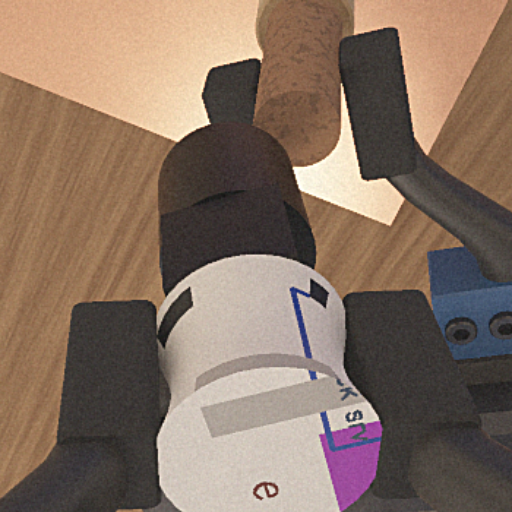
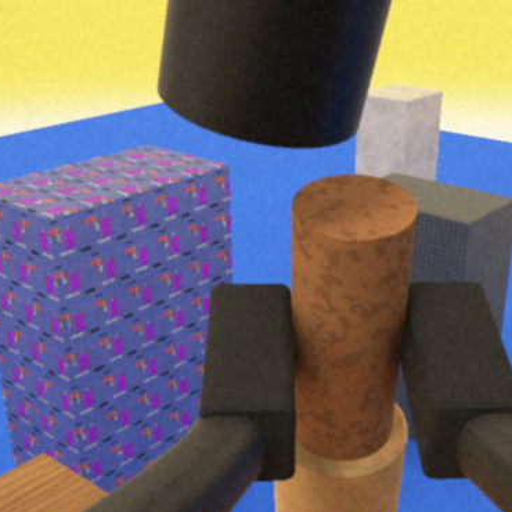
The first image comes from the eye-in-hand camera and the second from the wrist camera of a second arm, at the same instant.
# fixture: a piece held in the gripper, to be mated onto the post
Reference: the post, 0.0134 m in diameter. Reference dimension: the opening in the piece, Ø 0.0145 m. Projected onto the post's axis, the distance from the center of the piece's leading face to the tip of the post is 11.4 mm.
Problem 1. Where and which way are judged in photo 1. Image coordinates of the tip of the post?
(296, 130)

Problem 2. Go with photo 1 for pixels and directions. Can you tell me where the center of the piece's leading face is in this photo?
(226, 185)

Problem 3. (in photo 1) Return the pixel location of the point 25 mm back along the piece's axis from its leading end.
(240, 277)

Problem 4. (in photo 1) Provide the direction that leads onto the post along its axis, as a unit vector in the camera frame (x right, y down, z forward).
[0.13, -0.70, 0.70]

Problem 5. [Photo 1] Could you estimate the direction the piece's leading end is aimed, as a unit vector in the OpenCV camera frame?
[-0.03, -0.60, 0.80]

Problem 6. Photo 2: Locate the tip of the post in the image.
(354, 205)

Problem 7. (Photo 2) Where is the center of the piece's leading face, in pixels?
(258, 106)

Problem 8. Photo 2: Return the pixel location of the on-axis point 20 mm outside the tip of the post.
(365, 18)

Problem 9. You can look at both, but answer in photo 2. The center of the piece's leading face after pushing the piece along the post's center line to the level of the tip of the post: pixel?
(260, 206)

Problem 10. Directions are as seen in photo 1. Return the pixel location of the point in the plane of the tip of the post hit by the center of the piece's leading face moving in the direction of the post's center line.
(233, 143)

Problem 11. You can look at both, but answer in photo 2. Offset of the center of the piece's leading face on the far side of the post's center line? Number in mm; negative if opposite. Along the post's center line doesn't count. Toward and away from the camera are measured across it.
-0.5

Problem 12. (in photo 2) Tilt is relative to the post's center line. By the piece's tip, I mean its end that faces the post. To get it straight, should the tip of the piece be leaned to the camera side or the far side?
Lean it 6° to the far side.

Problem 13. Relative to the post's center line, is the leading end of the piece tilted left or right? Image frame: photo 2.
Left

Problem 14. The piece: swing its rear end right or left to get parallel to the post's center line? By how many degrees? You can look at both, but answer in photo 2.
11° left
